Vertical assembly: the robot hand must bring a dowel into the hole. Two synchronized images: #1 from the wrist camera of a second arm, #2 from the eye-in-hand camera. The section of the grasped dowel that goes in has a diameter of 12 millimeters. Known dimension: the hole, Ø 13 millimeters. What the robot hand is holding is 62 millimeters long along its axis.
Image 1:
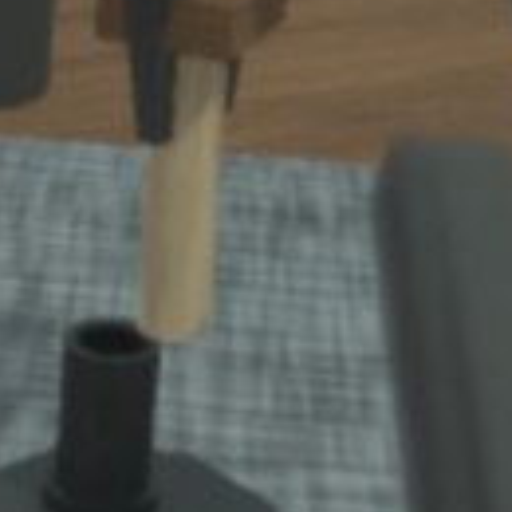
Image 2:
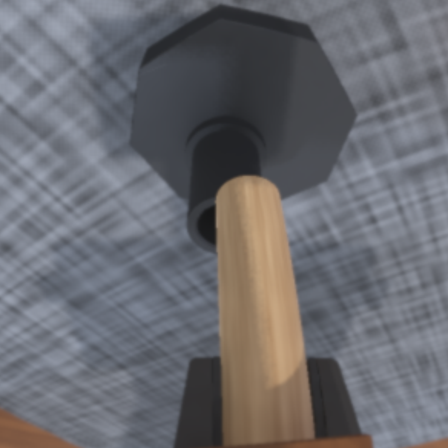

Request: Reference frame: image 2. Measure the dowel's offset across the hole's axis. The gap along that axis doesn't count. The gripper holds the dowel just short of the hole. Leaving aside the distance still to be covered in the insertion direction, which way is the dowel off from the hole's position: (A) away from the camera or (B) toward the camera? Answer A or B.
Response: B
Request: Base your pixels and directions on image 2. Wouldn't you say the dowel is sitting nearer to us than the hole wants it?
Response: Yes
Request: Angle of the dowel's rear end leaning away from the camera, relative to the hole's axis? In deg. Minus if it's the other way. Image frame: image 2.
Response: 1
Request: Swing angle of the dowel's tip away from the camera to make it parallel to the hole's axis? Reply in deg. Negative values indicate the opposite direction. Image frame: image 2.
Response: 1
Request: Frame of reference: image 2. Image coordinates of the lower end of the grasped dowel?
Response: (248,201)
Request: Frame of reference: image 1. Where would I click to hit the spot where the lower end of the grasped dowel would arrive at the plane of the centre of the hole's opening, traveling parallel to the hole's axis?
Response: (168,373)
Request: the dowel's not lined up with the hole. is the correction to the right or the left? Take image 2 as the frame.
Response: to the left
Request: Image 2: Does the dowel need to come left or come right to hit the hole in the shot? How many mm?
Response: Left, 4.6 mm
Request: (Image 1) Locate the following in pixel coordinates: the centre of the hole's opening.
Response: (112,338)
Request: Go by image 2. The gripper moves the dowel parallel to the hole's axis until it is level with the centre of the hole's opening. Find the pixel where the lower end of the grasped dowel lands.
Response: (246,174)
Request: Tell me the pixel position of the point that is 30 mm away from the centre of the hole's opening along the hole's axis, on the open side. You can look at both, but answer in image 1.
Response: (125,182)
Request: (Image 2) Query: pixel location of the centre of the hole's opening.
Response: (226,227)
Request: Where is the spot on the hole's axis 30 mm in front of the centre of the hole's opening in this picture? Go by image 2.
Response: (226,335)
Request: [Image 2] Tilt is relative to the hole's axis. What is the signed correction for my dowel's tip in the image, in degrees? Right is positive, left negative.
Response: 2°
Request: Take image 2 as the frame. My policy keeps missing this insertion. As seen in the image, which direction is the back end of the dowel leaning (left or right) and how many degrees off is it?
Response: Right, 2 degrees
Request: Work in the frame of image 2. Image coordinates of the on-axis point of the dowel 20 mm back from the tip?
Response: (256,278)
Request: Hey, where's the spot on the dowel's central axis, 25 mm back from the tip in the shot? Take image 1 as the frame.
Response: (181,190)
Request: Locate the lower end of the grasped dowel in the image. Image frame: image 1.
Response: (173,325)
